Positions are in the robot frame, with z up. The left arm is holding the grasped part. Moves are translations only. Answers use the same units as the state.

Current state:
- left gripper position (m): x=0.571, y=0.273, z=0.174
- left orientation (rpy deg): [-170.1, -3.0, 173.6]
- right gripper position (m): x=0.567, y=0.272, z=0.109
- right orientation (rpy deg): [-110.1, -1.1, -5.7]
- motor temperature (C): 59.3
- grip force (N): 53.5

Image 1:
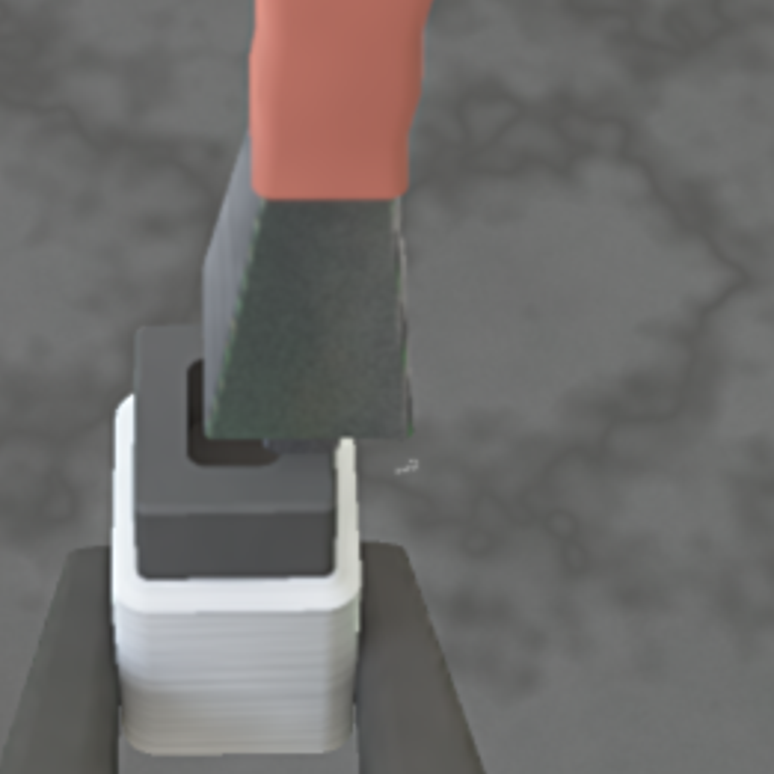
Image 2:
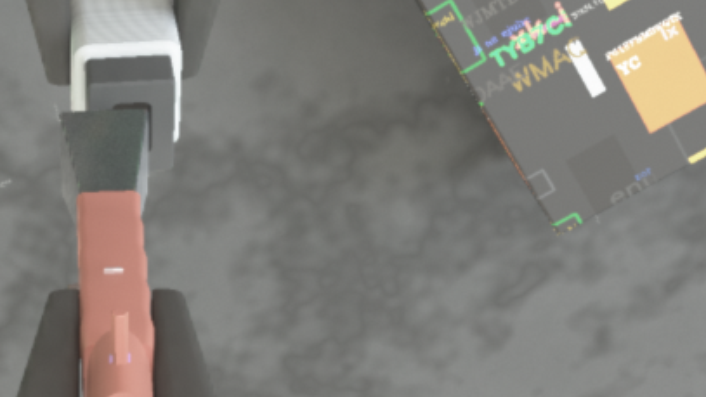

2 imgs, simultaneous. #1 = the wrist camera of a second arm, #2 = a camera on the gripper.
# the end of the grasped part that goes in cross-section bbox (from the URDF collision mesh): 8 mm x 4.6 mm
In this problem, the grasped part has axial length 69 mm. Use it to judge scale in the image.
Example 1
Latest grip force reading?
53.5 N

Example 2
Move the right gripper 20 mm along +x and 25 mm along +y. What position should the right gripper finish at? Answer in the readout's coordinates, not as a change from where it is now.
x=0.587, y=0.297, z=0.109
